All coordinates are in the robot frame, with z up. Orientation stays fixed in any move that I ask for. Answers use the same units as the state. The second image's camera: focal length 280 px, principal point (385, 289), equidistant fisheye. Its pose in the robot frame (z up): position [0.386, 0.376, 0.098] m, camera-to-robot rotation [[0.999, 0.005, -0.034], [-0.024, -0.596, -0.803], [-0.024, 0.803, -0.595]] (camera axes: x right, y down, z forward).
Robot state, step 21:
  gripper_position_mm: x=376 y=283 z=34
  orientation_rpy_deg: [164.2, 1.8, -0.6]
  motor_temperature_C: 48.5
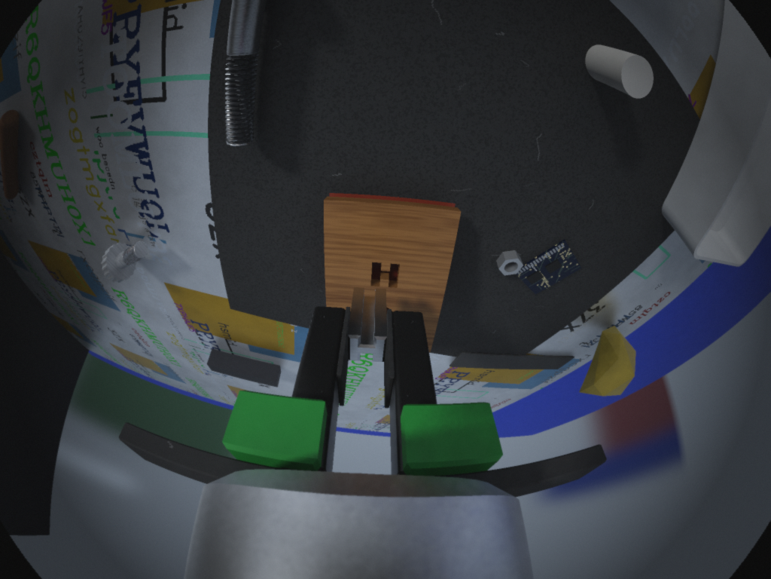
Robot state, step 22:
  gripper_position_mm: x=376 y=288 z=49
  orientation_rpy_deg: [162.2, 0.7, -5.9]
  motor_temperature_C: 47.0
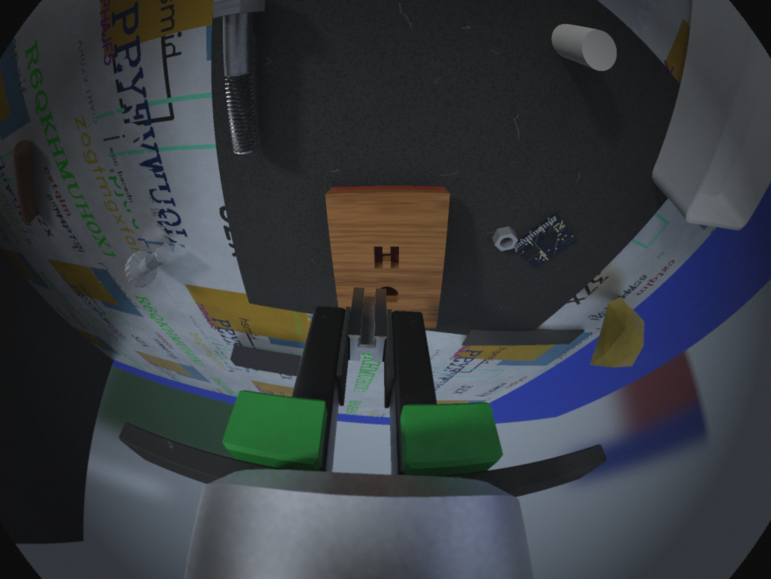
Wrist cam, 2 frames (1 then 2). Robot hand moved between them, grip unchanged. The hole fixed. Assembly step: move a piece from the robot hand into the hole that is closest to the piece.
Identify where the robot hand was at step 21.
x=376 y=283 z=34
